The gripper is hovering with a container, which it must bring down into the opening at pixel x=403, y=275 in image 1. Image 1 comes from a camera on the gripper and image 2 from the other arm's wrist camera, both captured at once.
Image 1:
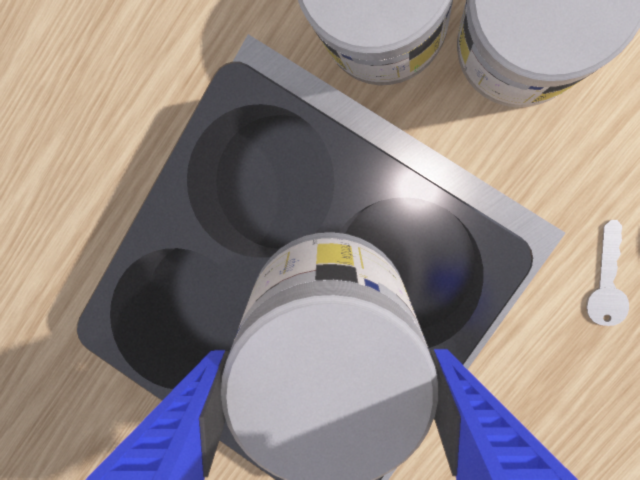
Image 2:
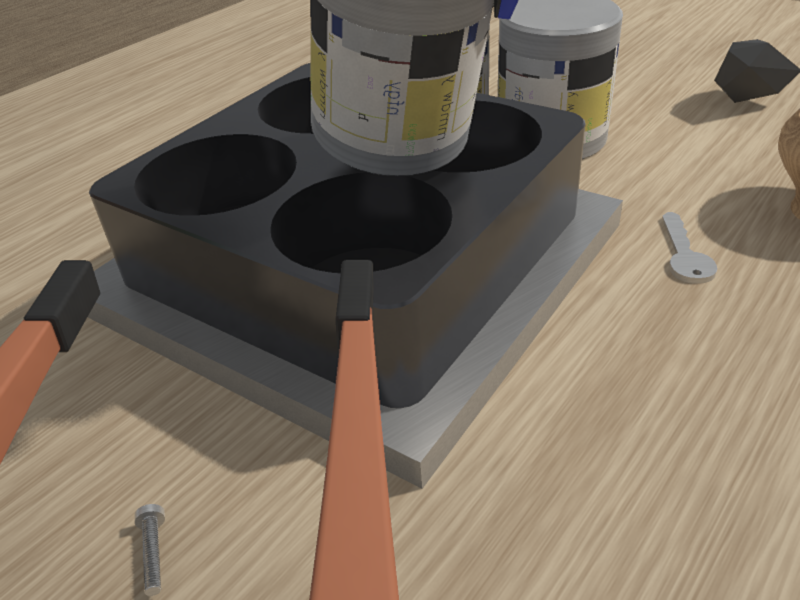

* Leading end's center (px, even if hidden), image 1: (329, 305)
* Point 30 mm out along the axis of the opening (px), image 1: (401, 287)
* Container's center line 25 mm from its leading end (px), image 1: (329, 330)
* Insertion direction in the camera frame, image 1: [0.16, -0.10, 0.98]
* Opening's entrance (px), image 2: (463, 133)
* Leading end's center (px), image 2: (389, 127)
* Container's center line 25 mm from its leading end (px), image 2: (394, 74)
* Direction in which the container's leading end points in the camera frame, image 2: [-0.09, 0.64, 0.76]
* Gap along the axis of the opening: 10.1 mm
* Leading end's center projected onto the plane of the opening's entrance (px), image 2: (391, 149)
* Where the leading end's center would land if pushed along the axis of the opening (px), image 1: (332, 300)
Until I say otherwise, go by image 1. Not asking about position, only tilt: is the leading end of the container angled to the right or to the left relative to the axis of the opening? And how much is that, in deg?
9.0 degrees left
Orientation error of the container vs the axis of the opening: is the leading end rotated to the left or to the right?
Left
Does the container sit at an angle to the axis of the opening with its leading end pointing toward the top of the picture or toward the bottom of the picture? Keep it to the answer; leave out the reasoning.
Up
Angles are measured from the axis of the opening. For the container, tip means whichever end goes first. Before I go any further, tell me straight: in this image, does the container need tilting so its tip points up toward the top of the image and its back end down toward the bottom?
No
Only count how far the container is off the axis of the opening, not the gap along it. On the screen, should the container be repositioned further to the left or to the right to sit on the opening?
It should be repositioned further to the right.
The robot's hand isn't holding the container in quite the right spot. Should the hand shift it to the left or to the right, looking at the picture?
It should shift it to the right.
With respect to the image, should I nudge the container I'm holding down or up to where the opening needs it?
up
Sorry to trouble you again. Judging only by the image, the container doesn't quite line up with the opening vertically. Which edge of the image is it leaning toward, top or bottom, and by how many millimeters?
Bottom, 11.8 mm
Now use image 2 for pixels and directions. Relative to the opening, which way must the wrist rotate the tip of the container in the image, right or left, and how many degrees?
Right, 8.8 degrees
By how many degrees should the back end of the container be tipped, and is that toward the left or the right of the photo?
8.8°, toward the left.
